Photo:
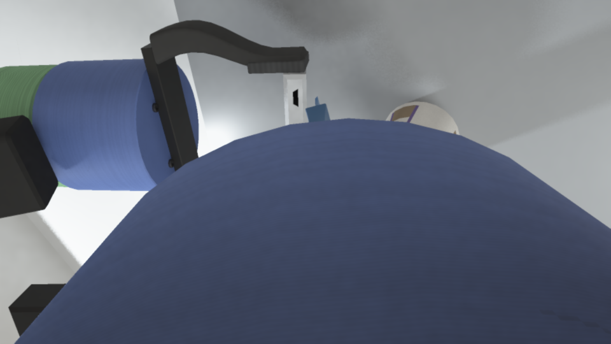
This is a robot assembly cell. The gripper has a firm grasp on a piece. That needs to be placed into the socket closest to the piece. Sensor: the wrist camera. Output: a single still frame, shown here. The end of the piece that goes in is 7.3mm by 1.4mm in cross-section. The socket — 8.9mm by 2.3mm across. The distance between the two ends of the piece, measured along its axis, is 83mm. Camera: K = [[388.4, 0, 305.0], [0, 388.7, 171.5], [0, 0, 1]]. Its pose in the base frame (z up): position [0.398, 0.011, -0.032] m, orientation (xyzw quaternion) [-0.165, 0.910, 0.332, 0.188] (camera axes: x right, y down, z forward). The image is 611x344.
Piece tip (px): (318, 103)
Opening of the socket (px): (295, 98)
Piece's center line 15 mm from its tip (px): (318, 116)
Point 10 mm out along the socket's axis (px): (295, 105)
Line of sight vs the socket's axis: 21°
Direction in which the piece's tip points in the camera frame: [0.01, -0.52, 0.85]
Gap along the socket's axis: 14.8 mm
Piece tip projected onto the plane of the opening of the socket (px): (316, 92)
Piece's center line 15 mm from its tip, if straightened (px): (319, 116)

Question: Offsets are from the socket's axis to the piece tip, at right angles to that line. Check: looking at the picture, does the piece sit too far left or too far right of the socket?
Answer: Too far right

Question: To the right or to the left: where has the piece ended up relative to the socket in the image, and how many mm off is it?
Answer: To the right, 10.6 mm

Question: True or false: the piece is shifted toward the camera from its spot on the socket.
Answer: True

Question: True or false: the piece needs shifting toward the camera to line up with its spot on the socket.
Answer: False

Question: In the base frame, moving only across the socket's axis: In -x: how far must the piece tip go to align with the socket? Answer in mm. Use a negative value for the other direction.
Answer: -8.5

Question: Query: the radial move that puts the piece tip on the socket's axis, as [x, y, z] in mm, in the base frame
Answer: [8.5, 4.7, 5.1]

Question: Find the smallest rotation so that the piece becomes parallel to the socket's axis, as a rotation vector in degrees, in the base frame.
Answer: [0, -1, 0]

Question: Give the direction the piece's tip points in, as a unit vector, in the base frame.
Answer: [0.41, 0.19, -0.89]

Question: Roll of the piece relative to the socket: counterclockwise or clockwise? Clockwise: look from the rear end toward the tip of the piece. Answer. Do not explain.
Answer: Counterclockwise

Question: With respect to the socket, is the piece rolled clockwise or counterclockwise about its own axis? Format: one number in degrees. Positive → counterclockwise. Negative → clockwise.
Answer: 15

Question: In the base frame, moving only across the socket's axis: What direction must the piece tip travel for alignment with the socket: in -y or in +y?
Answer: +y
